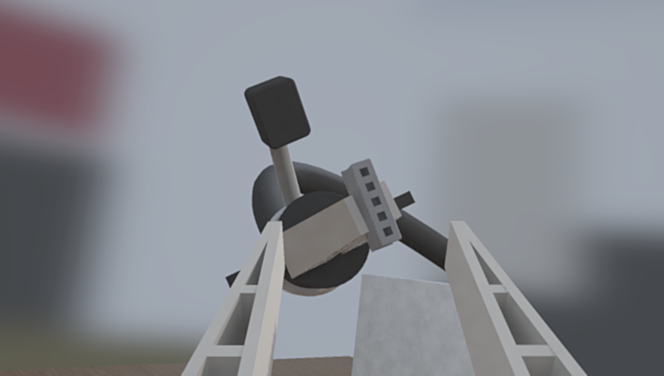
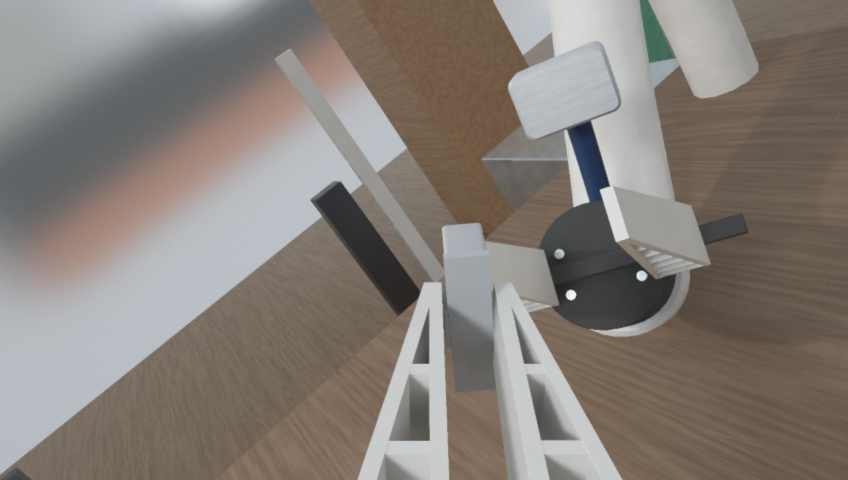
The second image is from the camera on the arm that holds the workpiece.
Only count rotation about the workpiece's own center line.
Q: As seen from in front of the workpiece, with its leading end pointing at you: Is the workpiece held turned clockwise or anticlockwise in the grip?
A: Clockwise

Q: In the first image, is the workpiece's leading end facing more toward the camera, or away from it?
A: Toward

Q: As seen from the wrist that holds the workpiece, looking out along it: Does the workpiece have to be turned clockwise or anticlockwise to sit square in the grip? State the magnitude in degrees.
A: 5 degrees clockwise

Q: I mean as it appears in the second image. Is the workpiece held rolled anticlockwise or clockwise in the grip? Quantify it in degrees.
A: 5 degrees anticlockwise

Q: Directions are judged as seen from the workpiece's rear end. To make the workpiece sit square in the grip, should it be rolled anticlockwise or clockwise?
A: Clockwise

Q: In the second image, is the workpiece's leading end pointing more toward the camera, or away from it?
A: Away
